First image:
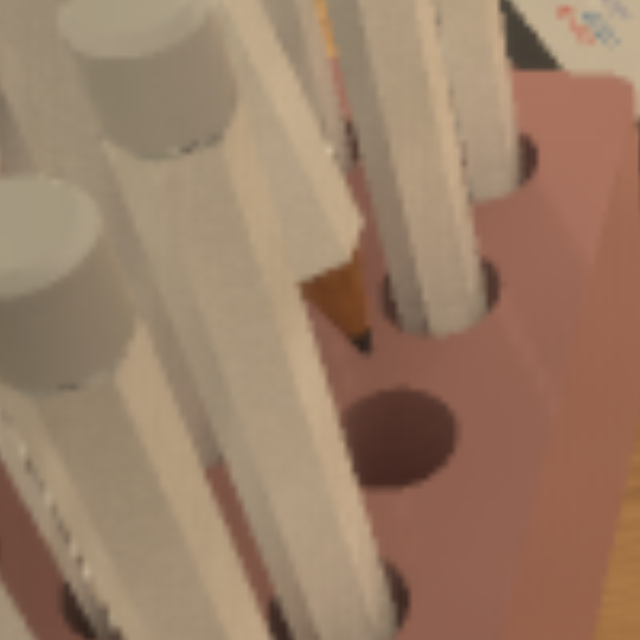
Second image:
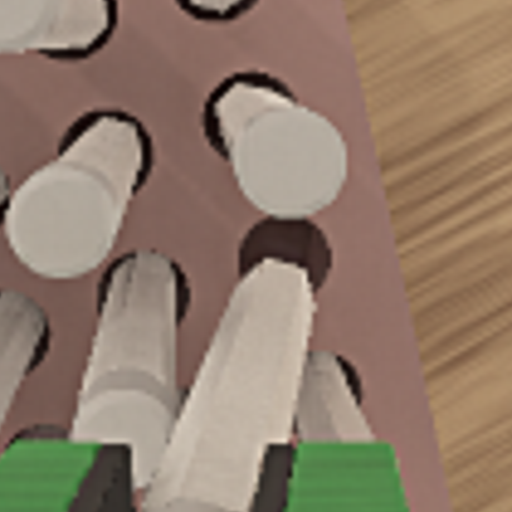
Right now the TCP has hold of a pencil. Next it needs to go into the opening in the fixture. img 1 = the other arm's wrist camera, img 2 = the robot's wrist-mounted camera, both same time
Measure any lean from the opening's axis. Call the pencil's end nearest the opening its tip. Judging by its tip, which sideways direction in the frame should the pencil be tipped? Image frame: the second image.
Left
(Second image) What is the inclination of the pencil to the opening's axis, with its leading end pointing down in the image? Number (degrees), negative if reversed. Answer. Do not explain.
-3
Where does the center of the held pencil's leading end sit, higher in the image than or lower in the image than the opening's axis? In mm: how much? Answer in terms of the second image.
higher, 0.9 mm
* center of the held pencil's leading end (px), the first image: [368, 351]
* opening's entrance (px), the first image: [392, 438]
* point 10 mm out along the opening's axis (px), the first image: [375, 372]
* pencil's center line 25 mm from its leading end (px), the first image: [271, 160]
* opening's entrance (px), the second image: [284, 259]
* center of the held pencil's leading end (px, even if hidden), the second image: [284, 268]
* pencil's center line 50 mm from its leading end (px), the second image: [248, 385]
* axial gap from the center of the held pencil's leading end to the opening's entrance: 11.8 mm
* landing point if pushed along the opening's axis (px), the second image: [278, 253]
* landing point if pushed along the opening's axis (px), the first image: [388, 429]
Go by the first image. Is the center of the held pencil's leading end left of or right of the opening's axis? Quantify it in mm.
left, 0.2 mm
